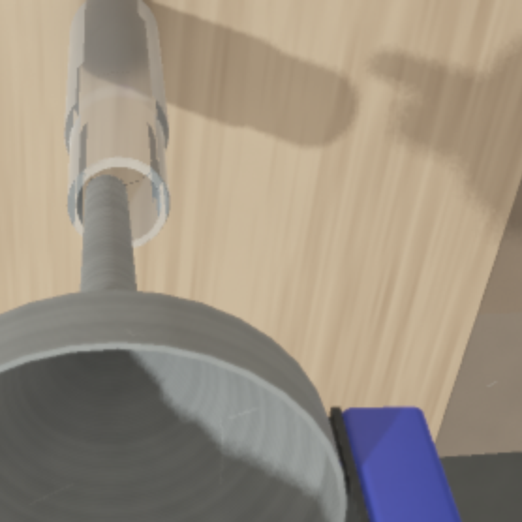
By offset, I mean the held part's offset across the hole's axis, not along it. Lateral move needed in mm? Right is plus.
2.5 mm
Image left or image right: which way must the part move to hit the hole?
Image right
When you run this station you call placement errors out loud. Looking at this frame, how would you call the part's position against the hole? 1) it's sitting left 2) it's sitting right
1
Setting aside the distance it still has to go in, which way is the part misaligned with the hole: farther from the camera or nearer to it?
Nearer
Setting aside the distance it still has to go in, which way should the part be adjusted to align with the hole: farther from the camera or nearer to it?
Farther
